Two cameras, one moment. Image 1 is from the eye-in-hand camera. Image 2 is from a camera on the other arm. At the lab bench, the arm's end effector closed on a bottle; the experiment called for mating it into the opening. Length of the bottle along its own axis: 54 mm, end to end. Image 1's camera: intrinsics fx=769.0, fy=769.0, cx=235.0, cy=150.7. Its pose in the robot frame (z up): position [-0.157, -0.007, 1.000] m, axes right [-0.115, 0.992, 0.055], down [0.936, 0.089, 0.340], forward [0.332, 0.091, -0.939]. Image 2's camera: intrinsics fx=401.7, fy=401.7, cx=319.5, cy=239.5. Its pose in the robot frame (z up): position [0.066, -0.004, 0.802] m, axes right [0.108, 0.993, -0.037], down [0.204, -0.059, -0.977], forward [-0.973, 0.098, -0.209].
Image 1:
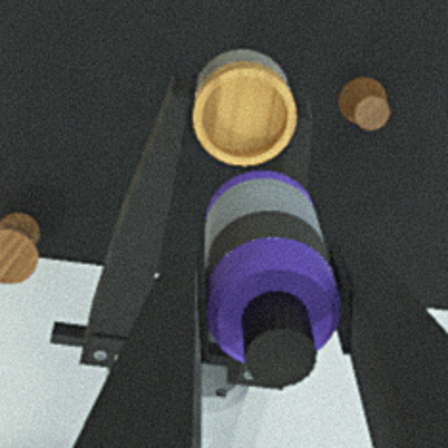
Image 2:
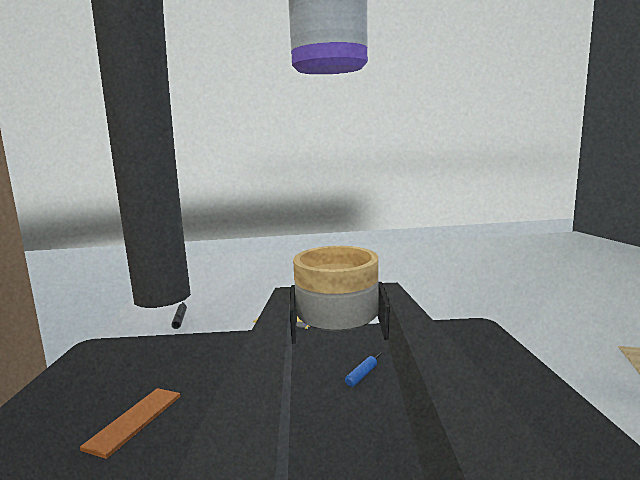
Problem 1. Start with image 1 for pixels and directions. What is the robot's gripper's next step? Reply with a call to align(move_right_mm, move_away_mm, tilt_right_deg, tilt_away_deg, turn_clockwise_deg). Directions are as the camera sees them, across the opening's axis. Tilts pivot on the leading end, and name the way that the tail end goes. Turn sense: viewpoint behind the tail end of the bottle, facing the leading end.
align(0.0, 0.0, 0, 0, 0)
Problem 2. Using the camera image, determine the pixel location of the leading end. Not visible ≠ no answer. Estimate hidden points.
(259, 216)
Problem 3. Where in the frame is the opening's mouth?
(245, 118)
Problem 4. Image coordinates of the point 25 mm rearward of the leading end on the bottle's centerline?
(268, 271)
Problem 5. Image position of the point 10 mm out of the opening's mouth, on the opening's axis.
(246, 129)
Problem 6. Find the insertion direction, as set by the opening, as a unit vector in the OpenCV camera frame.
[-0.04, -0.39, 0.92]
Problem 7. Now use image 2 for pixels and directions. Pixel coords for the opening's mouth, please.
(335, 257)
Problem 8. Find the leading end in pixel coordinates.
(329, 70)
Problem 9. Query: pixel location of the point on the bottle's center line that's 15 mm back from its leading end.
(328, 22)
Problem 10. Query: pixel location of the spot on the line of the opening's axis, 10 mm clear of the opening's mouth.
(334, 232)
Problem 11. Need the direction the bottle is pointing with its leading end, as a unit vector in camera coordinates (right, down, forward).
[0.04, 0.96, 0.26]
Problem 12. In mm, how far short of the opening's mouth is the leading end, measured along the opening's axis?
68 mm
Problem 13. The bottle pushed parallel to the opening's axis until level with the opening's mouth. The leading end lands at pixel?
(335, 257)
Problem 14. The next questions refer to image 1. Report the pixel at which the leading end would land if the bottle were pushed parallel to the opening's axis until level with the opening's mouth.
(245, 118)
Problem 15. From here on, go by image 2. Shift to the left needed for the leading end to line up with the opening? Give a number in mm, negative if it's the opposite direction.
0
